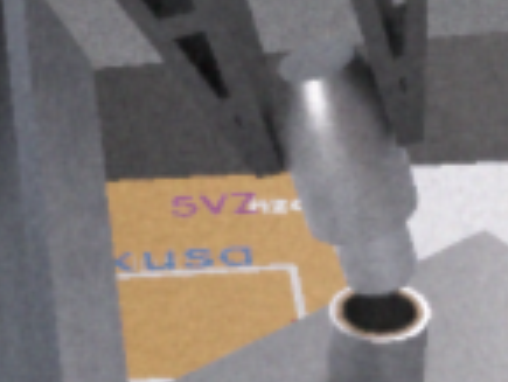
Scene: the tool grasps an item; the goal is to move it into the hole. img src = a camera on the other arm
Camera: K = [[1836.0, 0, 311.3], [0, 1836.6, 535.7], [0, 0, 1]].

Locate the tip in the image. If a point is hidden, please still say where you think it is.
(385, 280)

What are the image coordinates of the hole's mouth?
(379, 311)

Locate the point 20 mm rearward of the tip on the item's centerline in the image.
(353, 179)

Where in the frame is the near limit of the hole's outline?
(377, 334)

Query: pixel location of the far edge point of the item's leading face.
(385, 265)

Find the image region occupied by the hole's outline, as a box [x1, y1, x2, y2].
[340, 288, 417, 334]

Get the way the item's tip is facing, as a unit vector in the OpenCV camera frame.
[0.28, 0.71, 0.65]

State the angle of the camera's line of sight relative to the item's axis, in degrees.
56.0

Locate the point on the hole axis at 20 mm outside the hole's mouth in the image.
(384, 209)

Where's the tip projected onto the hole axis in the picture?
(380, 279)

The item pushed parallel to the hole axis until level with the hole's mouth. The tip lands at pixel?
(383, 311)

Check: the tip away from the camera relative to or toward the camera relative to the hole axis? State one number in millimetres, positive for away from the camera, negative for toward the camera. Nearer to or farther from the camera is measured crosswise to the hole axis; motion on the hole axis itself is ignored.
0.0

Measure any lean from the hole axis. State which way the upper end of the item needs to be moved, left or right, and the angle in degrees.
Right, 17.1 degrees

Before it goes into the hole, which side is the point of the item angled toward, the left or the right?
It's angled toward the right.

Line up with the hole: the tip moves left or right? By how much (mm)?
0.7 mm left

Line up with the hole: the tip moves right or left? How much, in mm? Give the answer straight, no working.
0.7 mm left
